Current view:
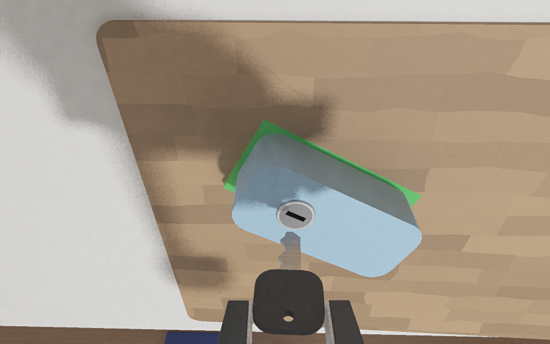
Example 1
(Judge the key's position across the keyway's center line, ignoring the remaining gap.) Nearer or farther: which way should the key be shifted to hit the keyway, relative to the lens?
Farther

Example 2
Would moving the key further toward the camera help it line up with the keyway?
No

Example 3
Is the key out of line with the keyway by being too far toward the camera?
Yes

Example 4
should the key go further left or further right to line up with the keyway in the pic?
further right

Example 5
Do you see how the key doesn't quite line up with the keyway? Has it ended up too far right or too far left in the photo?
It's ended up too far left.

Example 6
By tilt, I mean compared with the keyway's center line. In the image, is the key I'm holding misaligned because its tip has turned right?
Yes

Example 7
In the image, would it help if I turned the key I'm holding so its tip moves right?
No

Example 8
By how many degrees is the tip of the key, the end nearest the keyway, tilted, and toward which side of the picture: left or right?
2° to the right

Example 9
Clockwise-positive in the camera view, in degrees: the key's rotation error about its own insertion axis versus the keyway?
-28°

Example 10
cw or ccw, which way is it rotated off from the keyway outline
ccw
